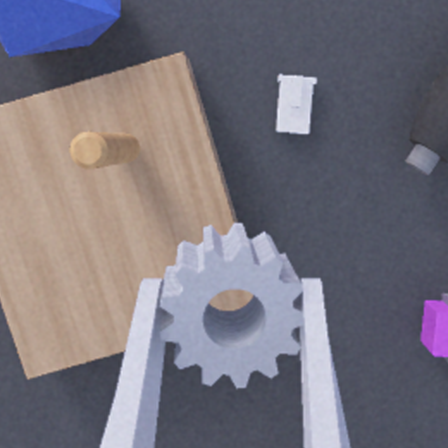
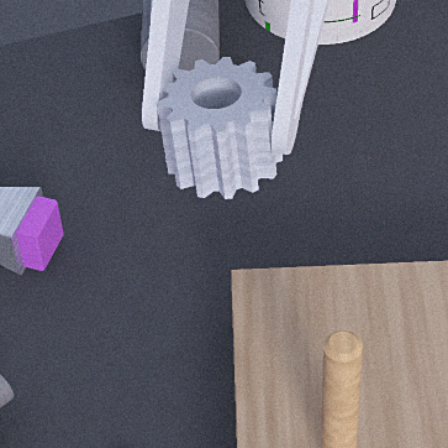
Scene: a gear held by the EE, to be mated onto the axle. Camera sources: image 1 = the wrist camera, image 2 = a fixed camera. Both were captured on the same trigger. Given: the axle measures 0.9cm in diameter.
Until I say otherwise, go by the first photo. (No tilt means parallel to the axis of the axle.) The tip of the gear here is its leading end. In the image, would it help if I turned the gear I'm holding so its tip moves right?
Yes

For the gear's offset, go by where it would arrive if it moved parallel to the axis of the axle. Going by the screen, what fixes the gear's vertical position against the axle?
Bring it higher

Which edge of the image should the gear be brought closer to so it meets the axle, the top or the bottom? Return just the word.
top

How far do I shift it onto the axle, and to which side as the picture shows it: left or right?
34.0 mm to the left

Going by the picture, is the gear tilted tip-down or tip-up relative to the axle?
tip-up

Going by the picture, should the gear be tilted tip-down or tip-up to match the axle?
tip-down

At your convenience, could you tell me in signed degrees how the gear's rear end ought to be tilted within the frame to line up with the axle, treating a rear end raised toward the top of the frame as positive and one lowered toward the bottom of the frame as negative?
+5°
